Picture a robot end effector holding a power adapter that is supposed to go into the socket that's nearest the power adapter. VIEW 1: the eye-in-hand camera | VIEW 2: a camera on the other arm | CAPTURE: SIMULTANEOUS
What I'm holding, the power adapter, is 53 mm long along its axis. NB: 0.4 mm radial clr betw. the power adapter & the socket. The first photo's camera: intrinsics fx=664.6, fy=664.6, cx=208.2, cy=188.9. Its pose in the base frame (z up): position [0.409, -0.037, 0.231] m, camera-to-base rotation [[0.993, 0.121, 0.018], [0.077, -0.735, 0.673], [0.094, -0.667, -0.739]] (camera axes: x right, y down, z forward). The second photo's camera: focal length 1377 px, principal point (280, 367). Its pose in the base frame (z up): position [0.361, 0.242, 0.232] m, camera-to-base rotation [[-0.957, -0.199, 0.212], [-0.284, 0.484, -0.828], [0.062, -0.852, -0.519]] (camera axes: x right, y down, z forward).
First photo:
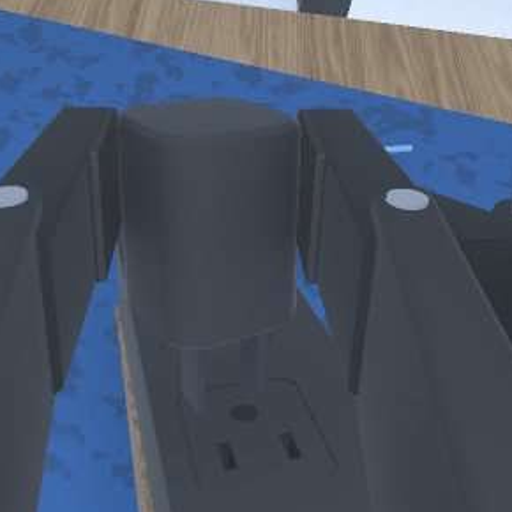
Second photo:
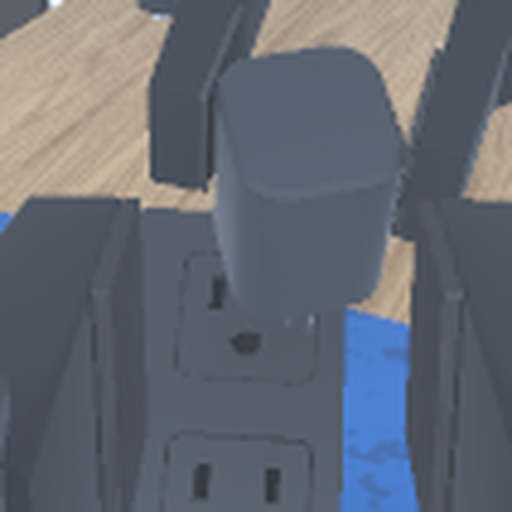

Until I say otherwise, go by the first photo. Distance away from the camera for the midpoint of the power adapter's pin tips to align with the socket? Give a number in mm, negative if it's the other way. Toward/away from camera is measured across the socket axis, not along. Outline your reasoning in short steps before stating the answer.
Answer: The first photo: tip at (210, 379), socket at (251, 430)
The second photo: tip at (291, 298), socket at (248, 315)
Let g be the gap along the axis, d the offset away from the first photo's camera, and s the offset to the right in the first photo
s ≈ -8.4 mm
In the first photo it looks 8.9 mm out along the axis: 0.75 g + 0.66 d + 0.03 s = 8.9
In the second photo it looks 3.7 mm out along the axis: 0.56 g - 0.8 d + 0.22 s = 3.7
Solving: g = 11.3 mm, d = 1.0 mm
Final answer: -1.0

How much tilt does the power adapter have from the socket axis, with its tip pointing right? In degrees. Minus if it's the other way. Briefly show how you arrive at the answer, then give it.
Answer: Tip at (210, 379)
50 mm back along its center line: (206, 131)
If it were straight, that would be at (209, 135)
The difference has a component of 4.5 px left
At about 5.87 px/mm, that's 4.5 / 5.87 = 0.8 mm
Its back end leans asin(0.8 / 50) = 1° that way, so its tip points right
Final answer: 1

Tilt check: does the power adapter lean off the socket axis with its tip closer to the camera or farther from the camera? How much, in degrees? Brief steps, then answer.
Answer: If it were straight, the power adapter would be seen about 52° from end-on
It's seen about 55° from end-on
Its back end leans 55 - 52 = 3° farther from the camera, so its tip points closer to the camera
Final answer: 3 degrees closer

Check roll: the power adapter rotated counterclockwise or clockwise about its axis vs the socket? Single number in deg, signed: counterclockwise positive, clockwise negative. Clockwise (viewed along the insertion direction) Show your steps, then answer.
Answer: Across its tip, its midline runs from (177, 390) to (241, 369)
Matched to the socket, that would run from (174, 384) to (245, 374)
So it's rolled about 17° counterclockwise
Final answer: 17
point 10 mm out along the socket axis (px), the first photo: (252, 389)
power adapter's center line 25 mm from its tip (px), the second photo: (299, 220)
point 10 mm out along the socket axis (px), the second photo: (250, 286)
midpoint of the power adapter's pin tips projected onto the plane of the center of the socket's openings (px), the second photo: (288, 331)
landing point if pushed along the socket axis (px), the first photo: (210, 425)

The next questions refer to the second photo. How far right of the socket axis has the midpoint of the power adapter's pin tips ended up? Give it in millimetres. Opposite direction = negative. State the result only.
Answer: 7.9

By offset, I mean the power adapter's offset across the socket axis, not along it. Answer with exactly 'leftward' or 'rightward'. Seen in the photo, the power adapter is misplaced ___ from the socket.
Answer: rightward
